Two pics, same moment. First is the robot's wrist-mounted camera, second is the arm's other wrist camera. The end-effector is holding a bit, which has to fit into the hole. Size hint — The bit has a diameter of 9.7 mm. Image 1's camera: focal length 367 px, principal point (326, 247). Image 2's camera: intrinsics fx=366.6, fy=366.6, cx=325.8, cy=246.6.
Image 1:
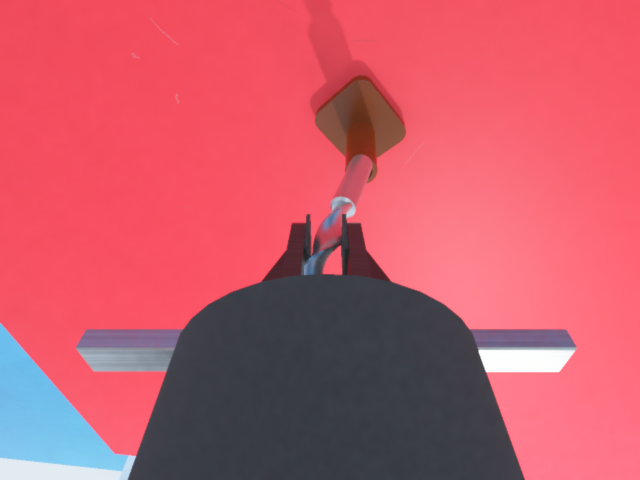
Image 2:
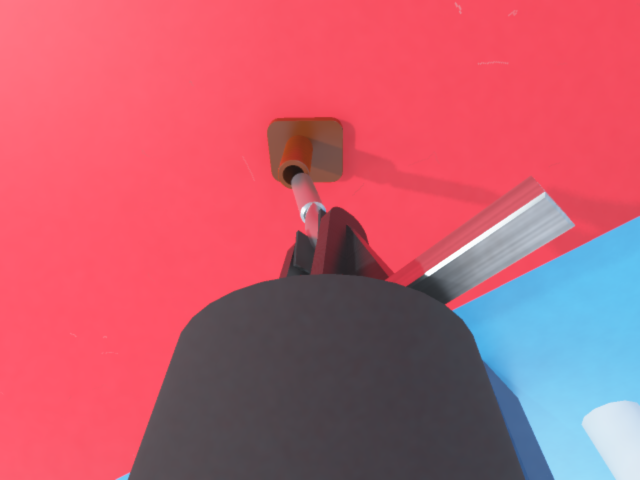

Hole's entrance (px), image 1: (361, 171)
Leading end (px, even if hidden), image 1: (361, 163)
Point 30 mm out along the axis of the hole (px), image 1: (361, 214)
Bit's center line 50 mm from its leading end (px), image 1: (332, 231)
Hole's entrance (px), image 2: (293, 175)
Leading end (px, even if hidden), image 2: (301, 182)
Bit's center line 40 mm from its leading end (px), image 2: (315, 218)
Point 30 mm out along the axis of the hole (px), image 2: (286, 208)
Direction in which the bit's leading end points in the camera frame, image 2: [-0.18, -0.48, 0.86]
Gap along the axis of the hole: 1 mm
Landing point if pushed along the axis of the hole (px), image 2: (301, 181)
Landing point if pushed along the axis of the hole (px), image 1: (361, 162)

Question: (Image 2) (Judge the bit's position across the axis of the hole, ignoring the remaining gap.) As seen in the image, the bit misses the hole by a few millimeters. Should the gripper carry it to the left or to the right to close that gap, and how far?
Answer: To the left, 4 mm

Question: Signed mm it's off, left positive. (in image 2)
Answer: -4 mm

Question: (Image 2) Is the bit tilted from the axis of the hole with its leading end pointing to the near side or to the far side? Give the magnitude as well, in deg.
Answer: Far side, 8.7°

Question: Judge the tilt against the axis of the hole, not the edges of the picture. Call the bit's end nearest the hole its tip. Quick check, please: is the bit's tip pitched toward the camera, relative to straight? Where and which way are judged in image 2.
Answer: No

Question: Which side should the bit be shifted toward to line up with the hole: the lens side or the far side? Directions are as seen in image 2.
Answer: the lens side

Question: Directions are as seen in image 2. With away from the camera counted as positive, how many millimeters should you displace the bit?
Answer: -2 mm

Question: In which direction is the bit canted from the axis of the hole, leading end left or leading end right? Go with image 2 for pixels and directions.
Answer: Left

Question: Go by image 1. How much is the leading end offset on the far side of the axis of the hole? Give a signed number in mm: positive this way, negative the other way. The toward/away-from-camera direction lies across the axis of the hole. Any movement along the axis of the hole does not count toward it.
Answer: -5

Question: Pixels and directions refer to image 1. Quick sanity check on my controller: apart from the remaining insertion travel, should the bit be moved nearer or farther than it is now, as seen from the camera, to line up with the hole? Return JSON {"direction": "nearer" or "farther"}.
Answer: {"direction": "farther"}
